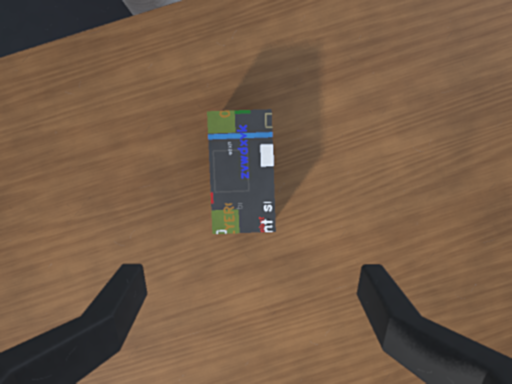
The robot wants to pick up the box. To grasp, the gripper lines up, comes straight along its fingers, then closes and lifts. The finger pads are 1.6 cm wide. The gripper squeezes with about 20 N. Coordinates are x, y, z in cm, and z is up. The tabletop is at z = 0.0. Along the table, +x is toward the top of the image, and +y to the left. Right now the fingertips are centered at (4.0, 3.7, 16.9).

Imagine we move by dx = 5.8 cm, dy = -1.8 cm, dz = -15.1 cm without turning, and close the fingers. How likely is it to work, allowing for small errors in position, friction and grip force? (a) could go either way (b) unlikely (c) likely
b
